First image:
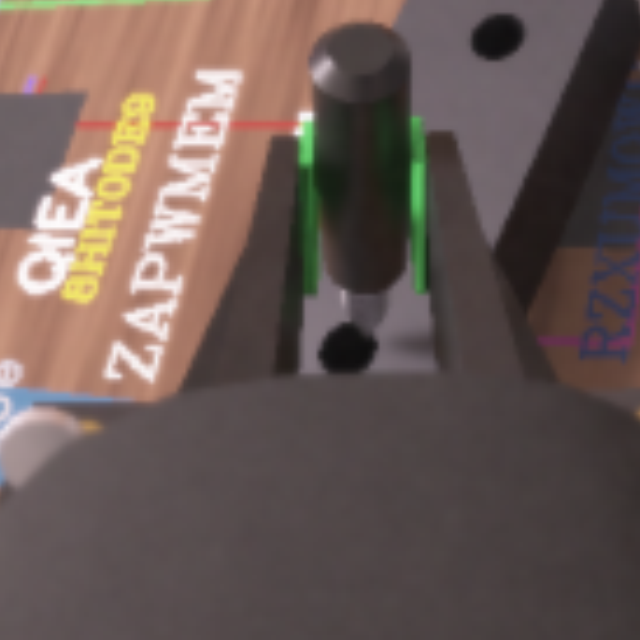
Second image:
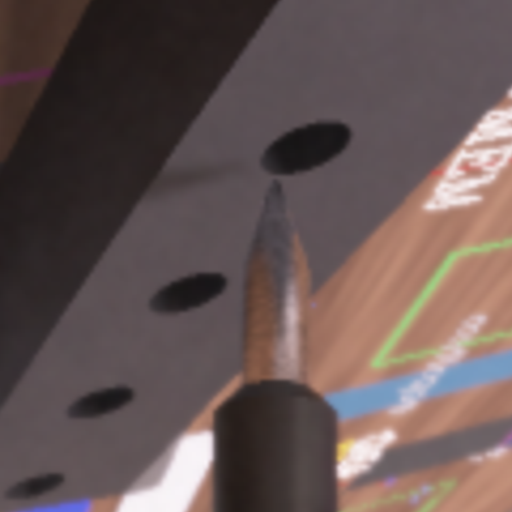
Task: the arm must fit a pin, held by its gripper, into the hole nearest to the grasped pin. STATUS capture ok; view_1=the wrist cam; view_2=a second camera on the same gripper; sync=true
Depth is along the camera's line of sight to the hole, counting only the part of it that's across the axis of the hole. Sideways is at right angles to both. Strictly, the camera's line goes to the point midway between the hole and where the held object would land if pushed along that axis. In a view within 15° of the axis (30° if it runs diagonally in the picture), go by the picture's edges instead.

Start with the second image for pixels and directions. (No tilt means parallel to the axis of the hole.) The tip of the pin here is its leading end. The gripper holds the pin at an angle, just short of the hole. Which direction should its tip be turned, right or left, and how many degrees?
Left, 19 degrees

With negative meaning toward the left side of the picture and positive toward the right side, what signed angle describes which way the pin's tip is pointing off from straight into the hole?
+19°

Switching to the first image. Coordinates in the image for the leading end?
(367, 336)

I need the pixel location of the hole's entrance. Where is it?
(347, 350)

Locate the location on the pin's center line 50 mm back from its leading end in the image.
(362, 131)

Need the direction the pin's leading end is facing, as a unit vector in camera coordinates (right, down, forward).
[0.07, 0.59, 0.80]

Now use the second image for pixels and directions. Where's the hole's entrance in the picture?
(306, 148)

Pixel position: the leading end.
(275, 182)

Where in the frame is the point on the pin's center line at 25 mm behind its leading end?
(275, 450)

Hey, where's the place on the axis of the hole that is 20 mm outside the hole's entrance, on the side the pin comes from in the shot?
(384, 343)

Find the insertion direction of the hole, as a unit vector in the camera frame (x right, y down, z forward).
[-0.33, -0.91, 0.27]

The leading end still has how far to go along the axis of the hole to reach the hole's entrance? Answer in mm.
2.1 mm

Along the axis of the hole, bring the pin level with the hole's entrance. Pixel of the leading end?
(267, 163)

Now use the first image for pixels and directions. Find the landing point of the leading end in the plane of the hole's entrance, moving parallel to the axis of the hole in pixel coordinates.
(372, 342)
